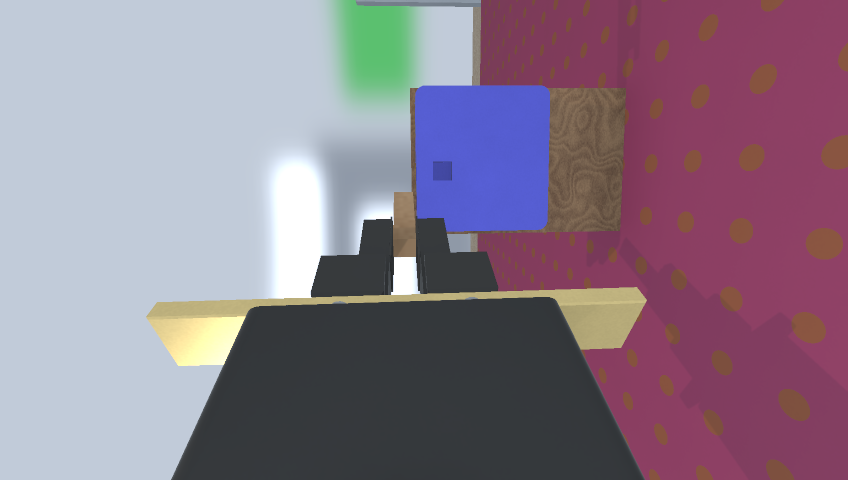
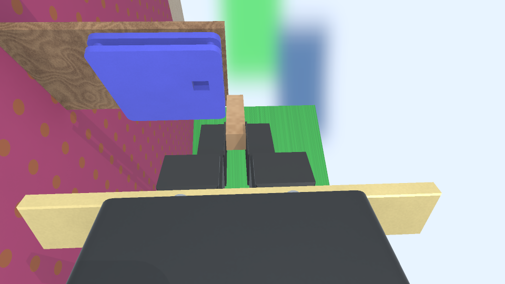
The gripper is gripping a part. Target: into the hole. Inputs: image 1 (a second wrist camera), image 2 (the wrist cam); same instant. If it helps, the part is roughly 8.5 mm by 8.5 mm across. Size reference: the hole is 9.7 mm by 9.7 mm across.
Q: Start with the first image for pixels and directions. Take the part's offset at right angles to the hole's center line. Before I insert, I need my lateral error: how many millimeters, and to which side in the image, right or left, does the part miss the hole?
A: 20 mm, left
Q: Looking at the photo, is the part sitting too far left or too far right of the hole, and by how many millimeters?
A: Too far left, 20 mm
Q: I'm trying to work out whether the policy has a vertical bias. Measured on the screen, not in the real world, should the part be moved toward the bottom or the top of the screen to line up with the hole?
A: Top
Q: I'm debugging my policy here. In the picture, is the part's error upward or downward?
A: Downward
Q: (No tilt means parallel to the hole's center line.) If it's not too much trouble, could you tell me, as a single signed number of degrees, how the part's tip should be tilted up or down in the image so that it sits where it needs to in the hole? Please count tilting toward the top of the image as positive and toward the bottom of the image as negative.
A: -30°
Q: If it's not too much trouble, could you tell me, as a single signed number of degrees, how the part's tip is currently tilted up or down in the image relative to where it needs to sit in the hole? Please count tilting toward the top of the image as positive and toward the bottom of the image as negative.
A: +30°
